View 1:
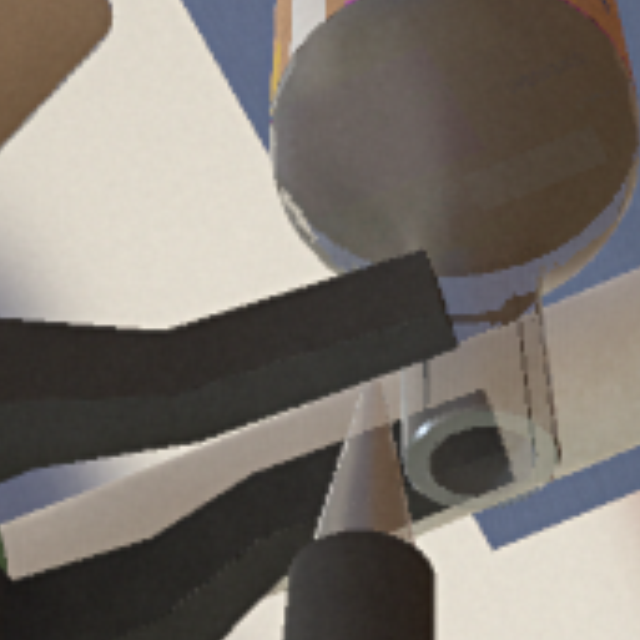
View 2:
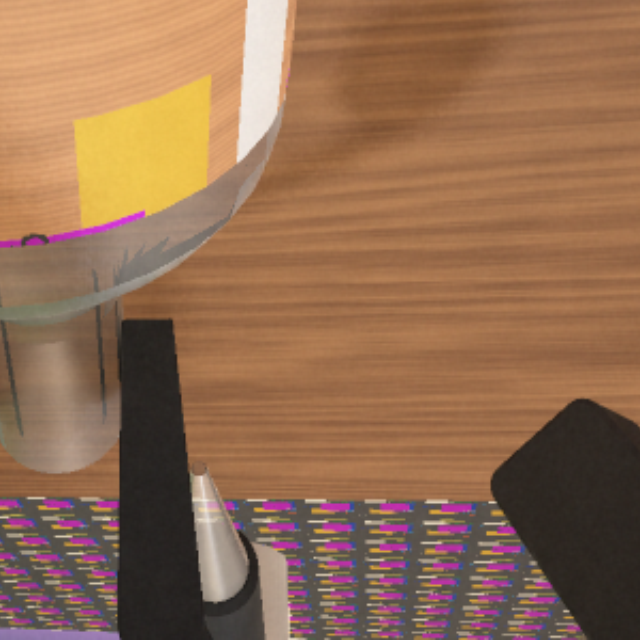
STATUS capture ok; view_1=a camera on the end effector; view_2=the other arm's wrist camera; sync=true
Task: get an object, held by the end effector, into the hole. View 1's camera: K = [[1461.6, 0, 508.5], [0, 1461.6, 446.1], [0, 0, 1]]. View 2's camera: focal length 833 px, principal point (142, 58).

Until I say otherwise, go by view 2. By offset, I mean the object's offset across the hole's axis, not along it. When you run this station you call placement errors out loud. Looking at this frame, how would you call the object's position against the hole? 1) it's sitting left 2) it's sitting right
2
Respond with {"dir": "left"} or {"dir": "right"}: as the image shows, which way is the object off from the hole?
{"dir": "right"}
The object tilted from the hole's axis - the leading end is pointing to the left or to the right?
left
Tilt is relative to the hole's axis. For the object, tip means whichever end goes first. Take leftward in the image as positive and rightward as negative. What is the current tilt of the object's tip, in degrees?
6°
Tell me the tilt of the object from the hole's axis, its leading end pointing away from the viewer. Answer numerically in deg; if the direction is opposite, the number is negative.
+1
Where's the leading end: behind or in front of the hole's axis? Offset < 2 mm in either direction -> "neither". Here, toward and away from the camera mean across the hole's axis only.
in front
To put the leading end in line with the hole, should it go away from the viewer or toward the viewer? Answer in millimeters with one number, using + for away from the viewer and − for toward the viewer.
+7.2
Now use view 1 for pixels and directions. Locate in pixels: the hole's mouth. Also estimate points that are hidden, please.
(482, 462)
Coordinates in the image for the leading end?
(372, 388)
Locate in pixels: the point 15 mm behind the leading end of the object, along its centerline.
(367, 497)
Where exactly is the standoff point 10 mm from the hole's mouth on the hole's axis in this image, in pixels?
(488, 536)
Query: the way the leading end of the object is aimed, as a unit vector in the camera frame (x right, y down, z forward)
[-0.03, -0.69, 0.73]
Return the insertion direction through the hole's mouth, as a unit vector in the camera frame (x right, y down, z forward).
[-0.07, -0.75, 0.65]
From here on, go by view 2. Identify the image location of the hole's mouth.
(61, 411)
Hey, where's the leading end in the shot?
(198, 468)
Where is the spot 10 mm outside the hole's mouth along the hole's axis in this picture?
(66, 454)
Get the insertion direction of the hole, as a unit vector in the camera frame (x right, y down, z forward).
[-0.01, -0.83, -0.56]
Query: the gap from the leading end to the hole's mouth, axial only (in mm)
2.6 mm
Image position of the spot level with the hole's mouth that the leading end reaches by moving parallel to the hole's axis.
(199, 456)
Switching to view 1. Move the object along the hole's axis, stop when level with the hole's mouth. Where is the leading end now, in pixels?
(372, 369)
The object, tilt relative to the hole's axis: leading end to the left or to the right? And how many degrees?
right, 2 degrees
